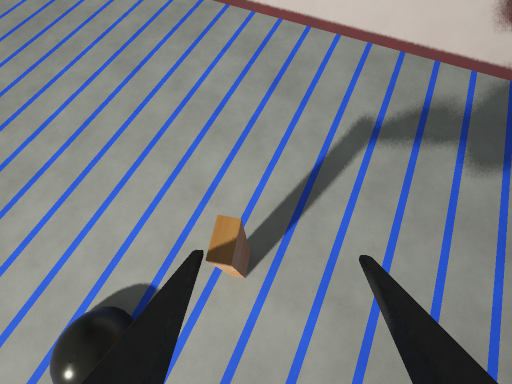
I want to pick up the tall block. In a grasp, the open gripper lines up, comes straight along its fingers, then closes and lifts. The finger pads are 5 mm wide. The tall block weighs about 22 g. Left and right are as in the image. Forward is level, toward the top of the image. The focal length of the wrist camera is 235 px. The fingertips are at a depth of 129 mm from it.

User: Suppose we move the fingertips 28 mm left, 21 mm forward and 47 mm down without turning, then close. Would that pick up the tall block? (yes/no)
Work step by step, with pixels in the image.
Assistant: Open fingertips: [183, 234] and [293, 237]
Their height above the table: 56 mm
Way in: clear.
The fingers overlap it by 37 mm from their tips.
Width at the pads: 16 mm
Once gripped, the pads press on it head-on.
Weight: about 22 g
Center of mass: [235, 254]
The pads can hold that.
Answer: yes
